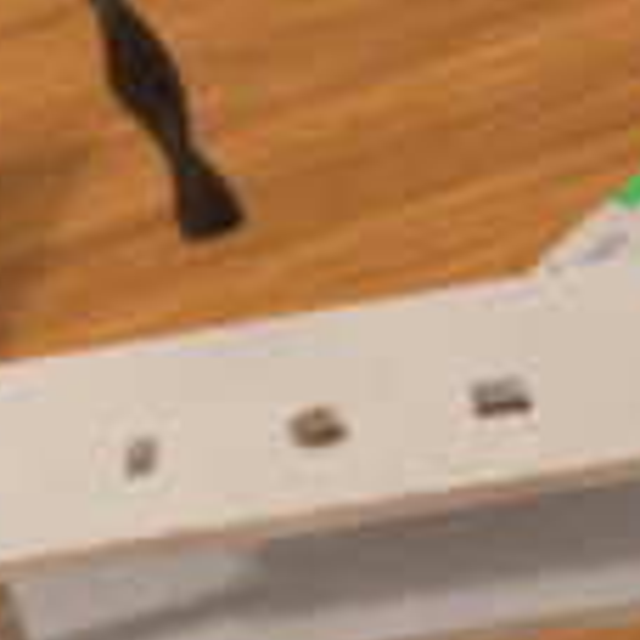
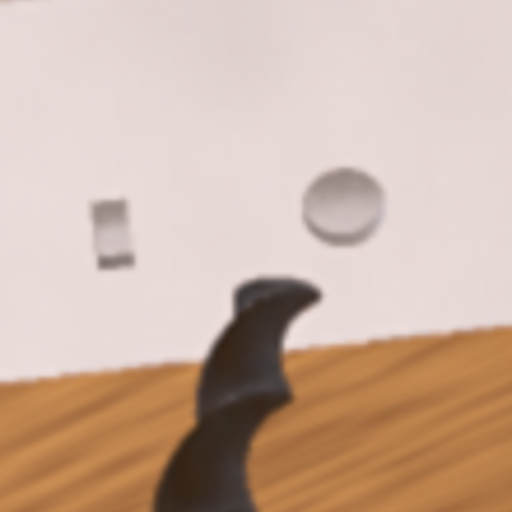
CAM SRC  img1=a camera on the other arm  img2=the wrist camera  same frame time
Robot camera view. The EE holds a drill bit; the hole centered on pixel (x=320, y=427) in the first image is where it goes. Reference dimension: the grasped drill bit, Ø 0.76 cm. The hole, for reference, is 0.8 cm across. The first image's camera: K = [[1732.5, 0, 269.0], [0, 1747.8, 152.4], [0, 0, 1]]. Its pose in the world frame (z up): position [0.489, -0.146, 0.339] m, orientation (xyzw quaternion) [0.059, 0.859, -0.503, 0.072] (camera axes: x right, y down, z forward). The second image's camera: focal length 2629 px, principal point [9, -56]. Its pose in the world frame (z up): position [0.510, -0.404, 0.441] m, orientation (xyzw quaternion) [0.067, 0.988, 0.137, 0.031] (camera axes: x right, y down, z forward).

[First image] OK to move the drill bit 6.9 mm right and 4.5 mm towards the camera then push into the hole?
No. Swing the drill bit's rear end 11 degrees right, pivoting on its leading end. Then make that move, and slide it straight in.
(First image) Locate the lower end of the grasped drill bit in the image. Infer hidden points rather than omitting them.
[216, 231]
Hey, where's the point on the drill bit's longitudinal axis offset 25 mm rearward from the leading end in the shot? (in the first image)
[127, 44]
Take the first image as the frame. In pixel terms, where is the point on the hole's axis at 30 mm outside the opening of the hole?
[275, 213]
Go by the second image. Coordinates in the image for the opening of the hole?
[344, 207]
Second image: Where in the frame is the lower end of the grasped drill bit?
[277, 295]
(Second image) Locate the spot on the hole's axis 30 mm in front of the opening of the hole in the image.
[373, 343]
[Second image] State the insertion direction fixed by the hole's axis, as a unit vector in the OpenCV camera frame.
[0.04, -0.27, 0.96]
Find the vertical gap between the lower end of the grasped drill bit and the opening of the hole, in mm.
26.8 mm
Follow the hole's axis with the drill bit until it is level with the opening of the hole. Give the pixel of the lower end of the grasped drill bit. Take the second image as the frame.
[261, 179]
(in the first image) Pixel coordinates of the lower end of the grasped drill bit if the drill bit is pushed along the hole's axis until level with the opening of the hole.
[259, 417]
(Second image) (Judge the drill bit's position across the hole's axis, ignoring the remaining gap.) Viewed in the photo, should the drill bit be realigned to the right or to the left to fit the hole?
Right
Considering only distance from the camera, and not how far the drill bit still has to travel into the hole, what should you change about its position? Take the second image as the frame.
Move it farther from the camera
